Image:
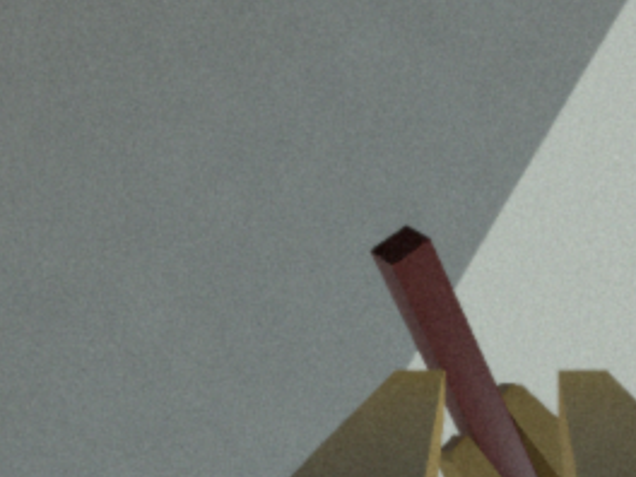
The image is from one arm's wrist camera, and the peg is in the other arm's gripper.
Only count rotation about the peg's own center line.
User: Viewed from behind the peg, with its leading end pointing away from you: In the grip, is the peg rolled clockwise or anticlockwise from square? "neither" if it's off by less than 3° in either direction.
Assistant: anticlockwise
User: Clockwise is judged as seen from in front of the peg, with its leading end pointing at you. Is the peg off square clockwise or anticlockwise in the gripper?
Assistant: clockwise
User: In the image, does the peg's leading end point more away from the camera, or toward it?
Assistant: toward
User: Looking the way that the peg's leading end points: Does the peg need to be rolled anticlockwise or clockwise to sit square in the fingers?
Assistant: clockwise
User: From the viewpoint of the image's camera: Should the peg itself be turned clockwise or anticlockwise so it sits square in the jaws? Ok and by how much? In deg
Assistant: 13.2° anticlockwise
